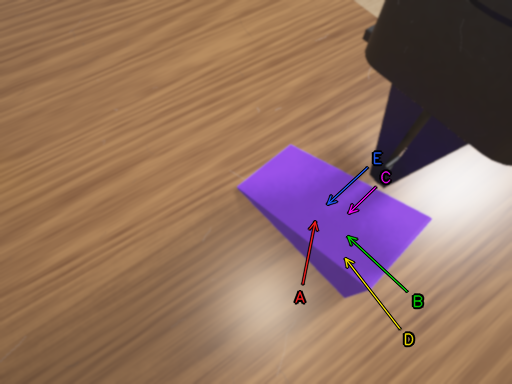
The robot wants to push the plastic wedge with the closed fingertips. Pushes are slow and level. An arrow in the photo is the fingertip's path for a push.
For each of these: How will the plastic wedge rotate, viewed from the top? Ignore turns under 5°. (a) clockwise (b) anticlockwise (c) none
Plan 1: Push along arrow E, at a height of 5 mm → b
